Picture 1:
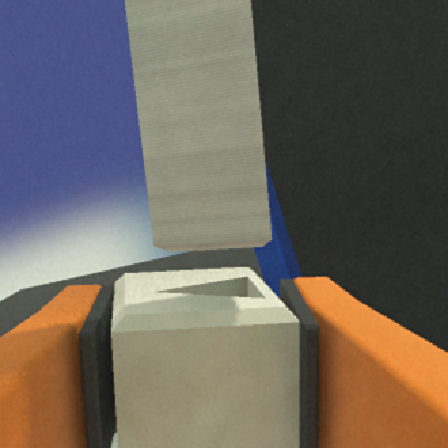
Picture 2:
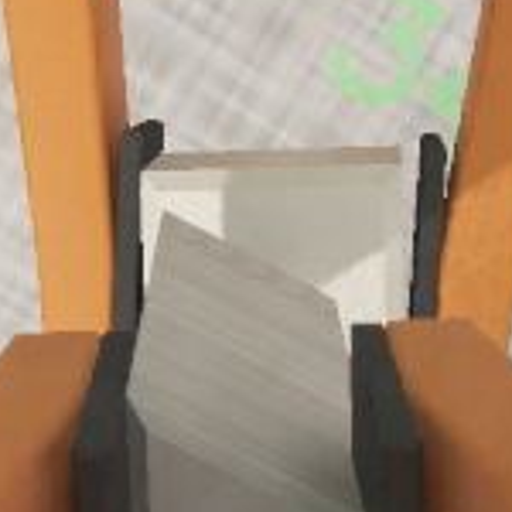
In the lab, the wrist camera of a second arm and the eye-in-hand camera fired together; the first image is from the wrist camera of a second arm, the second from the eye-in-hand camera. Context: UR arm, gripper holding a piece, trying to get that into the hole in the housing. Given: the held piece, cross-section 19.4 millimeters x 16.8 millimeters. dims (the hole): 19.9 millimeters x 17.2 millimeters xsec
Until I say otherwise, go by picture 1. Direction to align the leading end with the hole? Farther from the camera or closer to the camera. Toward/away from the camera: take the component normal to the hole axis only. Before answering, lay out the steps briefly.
Leading end at (226, 245), hole at (221, 288)
Gap along the axis ≈ 7.9 mm
Pushed straight in, it lands at (227, 295)
Its miss has a component of 7.2 px closer to the camera
Scale that way ≈ 1.21 px/mm
Offset = 7.2 / 1.21 = 6.0 mm
=> farther

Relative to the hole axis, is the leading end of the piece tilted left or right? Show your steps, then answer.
Leading end at (226, 245)
30 mm back along its center line: (206, 44)
If it were straight, that would be at (221, 42)
The difference has a component of 15.0 px left
At about 6.78 px/mm, that's 15.0 / 6.78 = 2.2 mm
Its tail end leans asin(2.2 / 30) = 4° that way, so its leading end points right
=> right

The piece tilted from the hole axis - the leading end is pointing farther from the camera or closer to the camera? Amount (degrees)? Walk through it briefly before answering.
If it were straight, the piece would be seen about 82° from end-on
It's seen about 84° from end-on
Its tail end leans 84 - 82 = 2° farther from the camera, so its leading end points closer to the camera
=> 2 degrees closer
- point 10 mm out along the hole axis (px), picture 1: (220, 227)
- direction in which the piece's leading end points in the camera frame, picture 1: [0.11, 0.97, 0.20]
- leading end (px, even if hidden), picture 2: (222, 300)
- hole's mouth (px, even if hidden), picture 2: (232, 344)
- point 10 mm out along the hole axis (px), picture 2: (225, 362)
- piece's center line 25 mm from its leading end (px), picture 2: (222, 356)
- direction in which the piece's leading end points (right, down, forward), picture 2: [0.04, -0.27, 0.96]
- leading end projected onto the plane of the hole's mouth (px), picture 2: (228, 287)
